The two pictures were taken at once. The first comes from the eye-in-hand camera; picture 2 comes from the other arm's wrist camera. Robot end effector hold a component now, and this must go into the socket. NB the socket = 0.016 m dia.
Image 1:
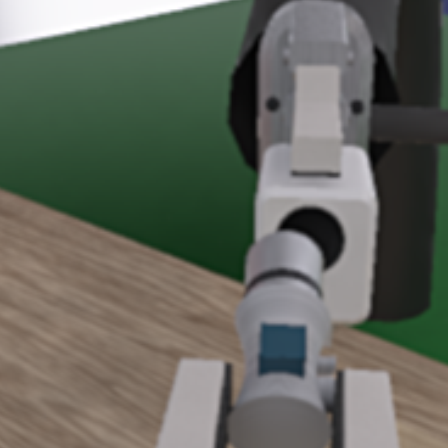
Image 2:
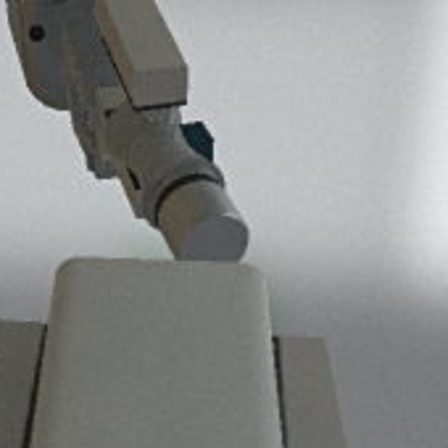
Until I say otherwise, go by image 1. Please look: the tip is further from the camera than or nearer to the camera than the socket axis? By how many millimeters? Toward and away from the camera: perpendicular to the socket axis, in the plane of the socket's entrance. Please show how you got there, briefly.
Image 1: tip at [284, 261], socket at [309, 240]
Image 2: tip at [213, 247], socket at [186, 328]
Let g be the gap along the axis, d the offset away from image 1's camera, and s the offset to the right in image 1
s ≈ -5.4 mm
In image 1 it looks 4.1 mm out along the axis: 0.32 g + 0.95 d + 0.04 s = 4.1
In image 2 it looks 15.8 mm out along the axis: 0.65 g + 0.04 d + 0.76 s = 15.8
Solving: g = 31.0 mm, d = -5.9 mm
So: Nearer, 5.9 mm
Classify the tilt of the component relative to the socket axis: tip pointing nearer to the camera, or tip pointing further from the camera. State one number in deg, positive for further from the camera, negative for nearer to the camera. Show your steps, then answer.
Tip at [284, 261]
30 mm back along its center line: [280, 365]
If it were straight, that would be at [280, 319]
The difference has a component of 49.0 px further from the camera
At about 5.05 px/mm, that's 49.0 / 5.05 = 9.7 mm
Its back end leans asin(9.7 / 30) = 19° that way, so its tip points nearer to the camera
So: -19
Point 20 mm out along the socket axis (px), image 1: [309, 270]
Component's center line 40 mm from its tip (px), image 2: [152, 143]
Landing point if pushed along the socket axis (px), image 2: [218, 352]
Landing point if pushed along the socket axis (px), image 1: [288, 215]
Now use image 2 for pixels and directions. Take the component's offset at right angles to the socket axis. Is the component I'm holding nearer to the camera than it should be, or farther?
It's farther than it should be.
